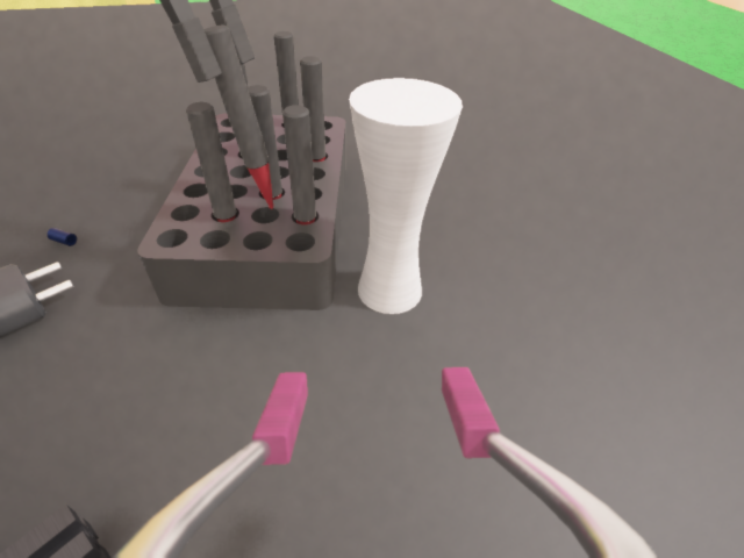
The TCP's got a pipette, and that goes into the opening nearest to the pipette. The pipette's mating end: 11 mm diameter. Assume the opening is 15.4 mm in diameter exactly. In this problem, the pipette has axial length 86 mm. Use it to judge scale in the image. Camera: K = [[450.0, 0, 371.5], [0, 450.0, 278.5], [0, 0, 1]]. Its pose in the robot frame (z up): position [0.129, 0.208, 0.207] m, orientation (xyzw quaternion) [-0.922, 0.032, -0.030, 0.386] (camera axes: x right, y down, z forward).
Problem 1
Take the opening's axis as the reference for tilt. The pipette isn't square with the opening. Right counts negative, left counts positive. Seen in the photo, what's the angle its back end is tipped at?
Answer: 8°
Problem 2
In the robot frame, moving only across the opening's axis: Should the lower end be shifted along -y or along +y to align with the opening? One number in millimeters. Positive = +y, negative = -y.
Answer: +5.3
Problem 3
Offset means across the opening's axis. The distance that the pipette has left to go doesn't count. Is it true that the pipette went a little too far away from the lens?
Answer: No
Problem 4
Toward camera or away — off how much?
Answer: 6.1 mm toward the camera.
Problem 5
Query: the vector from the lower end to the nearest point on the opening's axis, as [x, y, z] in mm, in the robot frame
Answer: [-5.0, 5.3, 0.0]
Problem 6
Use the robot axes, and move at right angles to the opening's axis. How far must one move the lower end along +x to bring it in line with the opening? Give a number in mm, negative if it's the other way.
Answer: -5.0
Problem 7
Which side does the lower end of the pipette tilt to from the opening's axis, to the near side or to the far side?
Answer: Near side
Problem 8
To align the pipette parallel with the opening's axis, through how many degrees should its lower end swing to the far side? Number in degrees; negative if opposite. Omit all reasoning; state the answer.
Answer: +7
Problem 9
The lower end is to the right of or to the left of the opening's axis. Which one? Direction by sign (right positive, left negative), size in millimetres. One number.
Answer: +4.1
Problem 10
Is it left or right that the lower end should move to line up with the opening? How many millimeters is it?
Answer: Left, 4.1 mm
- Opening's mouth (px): (265,215)
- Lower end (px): (271,207)
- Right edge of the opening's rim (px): (279,213)
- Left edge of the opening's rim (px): (251,216)
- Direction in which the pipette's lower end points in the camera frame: [0.14, 0.76, 0.64]
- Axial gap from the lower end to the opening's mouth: 8.8 mm
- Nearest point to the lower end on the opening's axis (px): (263,201)
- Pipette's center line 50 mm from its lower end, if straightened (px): (258,116)
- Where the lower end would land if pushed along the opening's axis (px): (273,220)
